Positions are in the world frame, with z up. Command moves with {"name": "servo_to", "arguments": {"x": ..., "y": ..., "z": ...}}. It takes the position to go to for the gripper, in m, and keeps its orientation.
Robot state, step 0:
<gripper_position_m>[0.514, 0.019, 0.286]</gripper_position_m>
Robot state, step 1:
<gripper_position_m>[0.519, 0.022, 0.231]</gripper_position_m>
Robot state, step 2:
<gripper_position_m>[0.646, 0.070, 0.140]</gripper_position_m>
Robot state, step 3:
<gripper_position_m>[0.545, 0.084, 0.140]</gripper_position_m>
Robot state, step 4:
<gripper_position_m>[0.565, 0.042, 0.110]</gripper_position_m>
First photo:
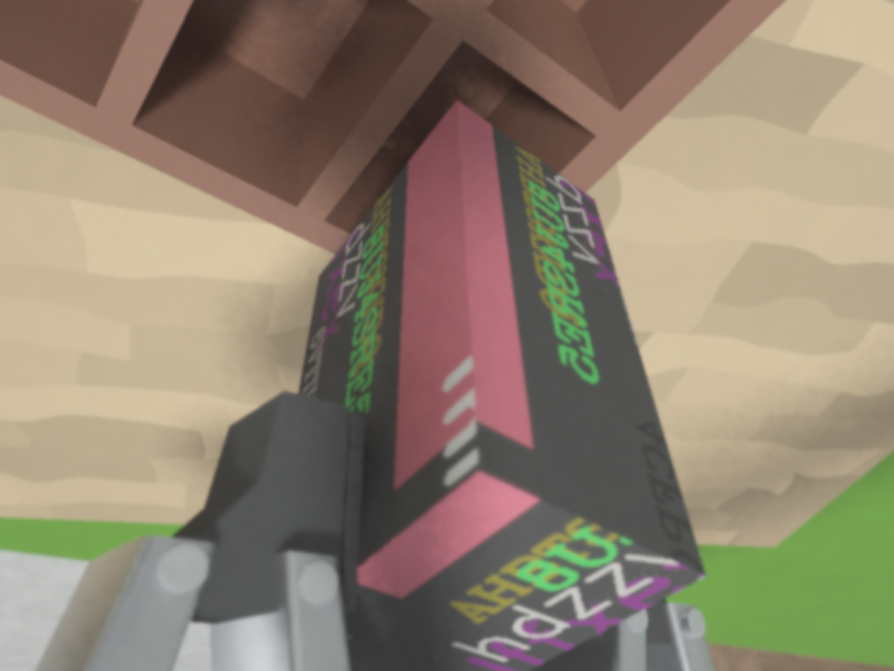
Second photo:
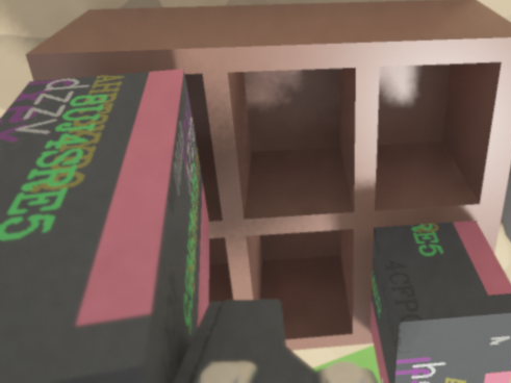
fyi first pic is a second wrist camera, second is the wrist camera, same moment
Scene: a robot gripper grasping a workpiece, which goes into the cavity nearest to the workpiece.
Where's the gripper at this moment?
[0.565, 0.042, 0.110]
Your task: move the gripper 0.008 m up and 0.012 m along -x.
{"name": "servo_to", "arguments": {"x": 0.553, "y": 0.042, "z": 0.118}}
